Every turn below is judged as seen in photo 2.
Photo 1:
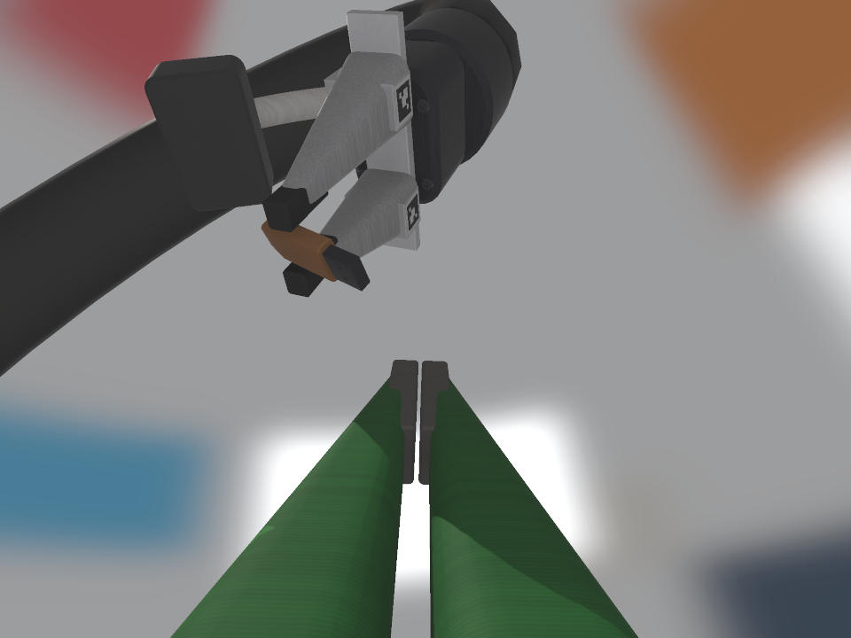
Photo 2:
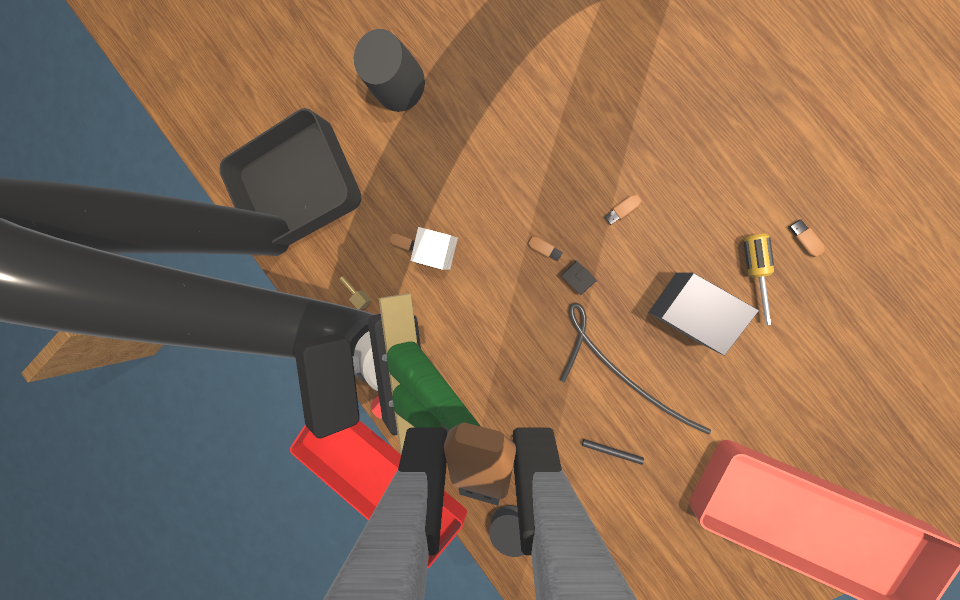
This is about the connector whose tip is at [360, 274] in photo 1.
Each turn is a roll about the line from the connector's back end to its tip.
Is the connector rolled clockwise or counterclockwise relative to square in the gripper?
Clockwise
